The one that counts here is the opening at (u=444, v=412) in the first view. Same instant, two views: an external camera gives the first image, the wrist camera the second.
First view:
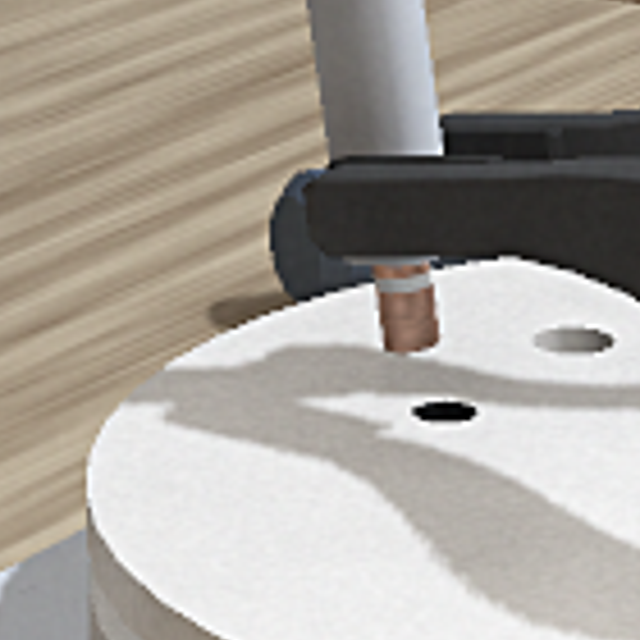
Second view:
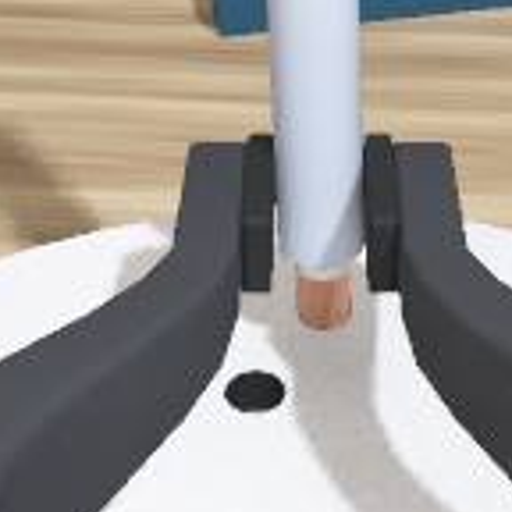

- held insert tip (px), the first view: (412, 344)
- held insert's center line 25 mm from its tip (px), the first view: (368, 28)
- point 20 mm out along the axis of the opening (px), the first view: (446, 157)
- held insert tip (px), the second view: (324, 316)
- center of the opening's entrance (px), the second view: (255, 391)
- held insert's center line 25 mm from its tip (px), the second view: (314, 38)
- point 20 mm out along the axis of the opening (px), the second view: (249, 189)
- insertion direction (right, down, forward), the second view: [0.00, 0.87, 0.48]
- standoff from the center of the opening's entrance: 2.7 mm
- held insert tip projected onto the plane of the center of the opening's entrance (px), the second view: (324, 340)
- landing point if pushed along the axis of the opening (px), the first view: (412, 377)

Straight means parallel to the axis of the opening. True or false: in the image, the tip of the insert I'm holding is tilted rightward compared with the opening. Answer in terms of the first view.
True

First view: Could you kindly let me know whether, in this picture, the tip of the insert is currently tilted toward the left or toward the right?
The tip is tilted toward the right.

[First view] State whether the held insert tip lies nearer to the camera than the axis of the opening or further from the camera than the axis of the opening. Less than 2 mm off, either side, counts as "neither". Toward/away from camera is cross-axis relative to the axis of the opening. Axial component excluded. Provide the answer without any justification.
further

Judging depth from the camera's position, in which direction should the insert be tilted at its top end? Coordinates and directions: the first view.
Toward the camera's position

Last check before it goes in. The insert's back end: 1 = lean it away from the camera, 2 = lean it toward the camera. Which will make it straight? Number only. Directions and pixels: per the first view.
2

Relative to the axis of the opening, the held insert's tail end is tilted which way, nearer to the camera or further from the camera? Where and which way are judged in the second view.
further

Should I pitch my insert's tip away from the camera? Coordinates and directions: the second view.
Yes.

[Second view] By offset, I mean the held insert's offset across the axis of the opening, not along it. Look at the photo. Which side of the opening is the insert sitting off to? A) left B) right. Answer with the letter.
B
